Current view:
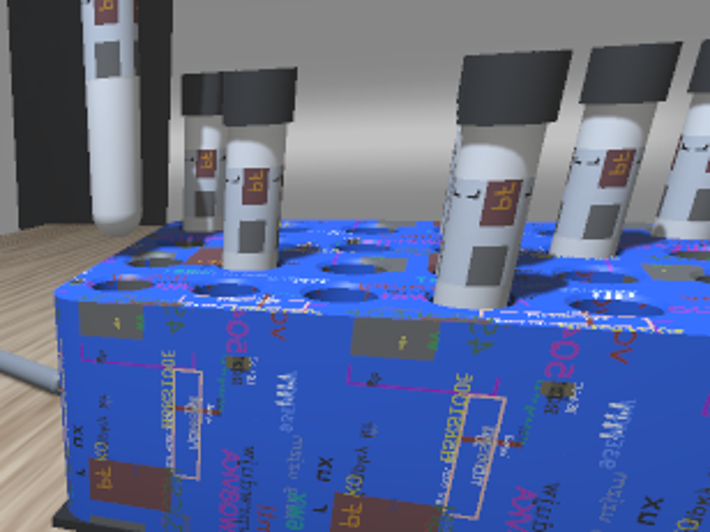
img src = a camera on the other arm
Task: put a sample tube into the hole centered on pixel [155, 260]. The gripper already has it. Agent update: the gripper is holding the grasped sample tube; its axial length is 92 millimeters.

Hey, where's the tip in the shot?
[118, 236]

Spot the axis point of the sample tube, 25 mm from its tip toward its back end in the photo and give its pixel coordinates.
[115, 152]

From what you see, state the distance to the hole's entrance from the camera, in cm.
25.2 cm

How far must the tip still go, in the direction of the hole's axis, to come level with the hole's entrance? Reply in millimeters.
5.8 mm

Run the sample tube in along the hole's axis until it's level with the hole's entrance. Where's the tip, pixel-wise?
[118, 255]

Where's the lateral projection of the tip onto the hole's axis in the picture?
[155, 241]

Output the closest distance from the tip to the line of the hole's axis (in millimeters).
15.7 mm
